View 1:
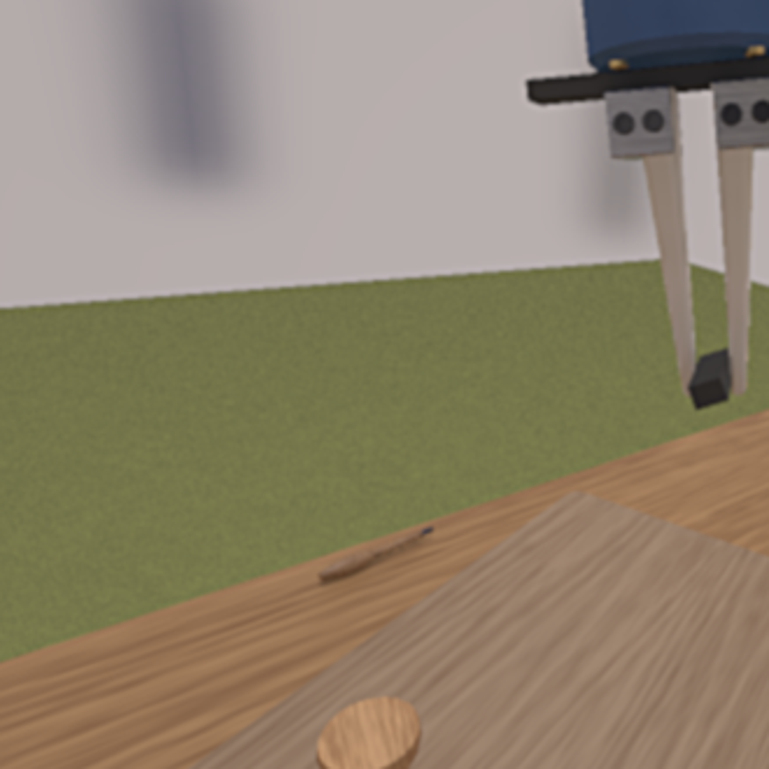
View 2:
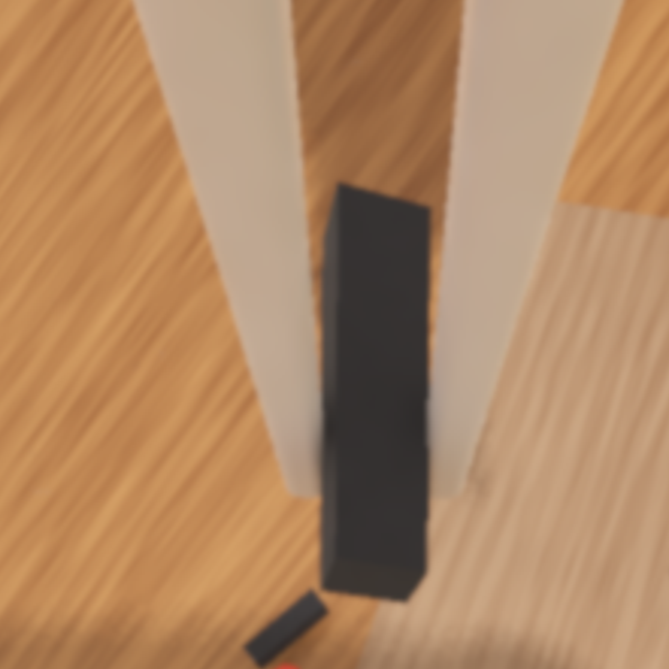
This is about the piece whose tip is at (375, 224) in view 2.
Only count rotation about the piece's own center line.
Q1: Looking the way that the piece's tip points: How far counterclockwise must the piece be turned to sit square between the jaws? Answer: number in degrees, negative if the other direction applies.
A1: 15

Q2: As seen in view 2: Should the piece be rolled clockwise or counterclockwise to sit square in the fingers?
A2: counterclockwise

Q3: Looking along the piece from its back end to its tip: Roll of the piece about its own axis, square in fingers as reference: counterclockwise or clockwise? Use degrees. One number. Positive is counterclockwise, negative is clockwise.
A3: -15

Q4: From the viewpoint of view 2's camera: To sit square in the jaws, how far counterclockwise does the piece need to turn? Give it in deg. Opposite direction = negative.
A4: 15

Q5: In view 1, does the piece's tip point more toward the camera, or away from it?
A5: toward
